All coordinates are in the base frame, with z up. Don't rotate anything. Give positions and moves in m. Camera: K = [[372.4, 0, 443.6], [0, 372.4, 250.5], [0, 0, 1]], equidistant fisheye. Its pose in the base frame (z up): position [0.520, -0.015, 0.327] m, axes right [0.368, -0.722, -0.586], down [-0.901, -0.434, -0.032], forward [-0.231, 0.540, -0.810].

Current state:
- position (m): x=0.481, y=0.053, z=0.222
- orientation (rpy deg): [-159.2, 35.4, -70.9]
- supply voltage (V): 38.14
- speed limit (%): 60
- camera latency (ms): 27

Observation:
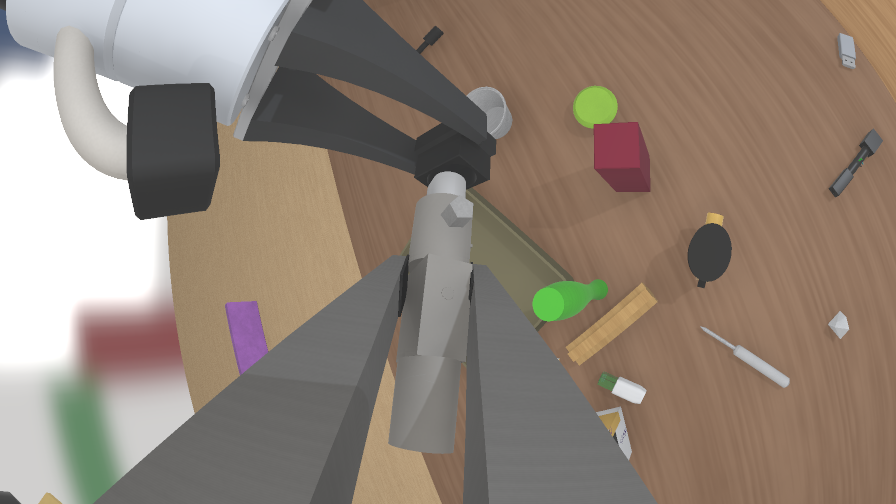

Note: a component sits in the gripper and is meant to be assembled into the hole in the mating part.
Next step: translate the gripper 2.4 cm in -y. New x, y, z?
x=0.481, y=0.029, z=0.222
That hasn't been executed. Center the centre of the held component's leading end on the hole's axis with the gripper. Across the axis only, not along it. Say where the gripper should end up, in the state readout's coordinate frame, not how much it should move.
x=0.482, y=0.051, z=0.222
